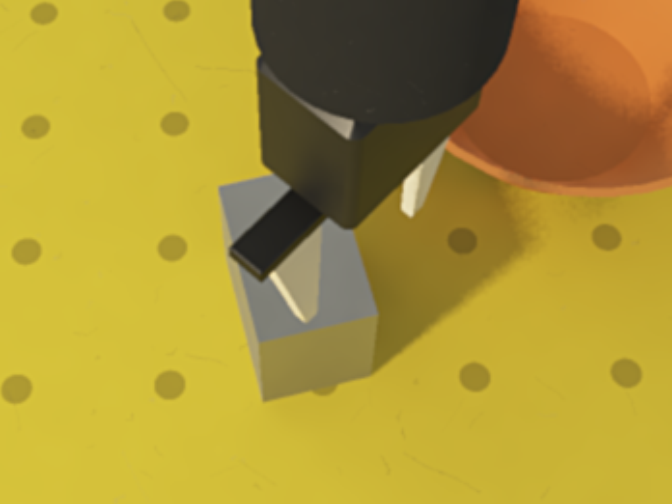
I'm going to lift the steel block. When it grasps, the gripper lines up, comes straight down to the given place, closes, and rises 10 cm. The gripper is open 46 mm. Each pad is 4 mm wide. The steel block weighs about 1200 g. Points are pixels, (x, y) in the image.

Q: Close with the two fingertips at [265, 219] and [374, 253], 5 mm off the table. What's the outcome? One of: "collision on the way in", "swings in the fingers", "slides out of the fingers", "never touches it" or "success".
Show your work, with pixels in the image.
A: Way in: clear.
The fingers overlap it by 55 mm from their tips.
They meet a corner or a slope.
That's too steep for friction to hold.
Answer: slides out of the fingers
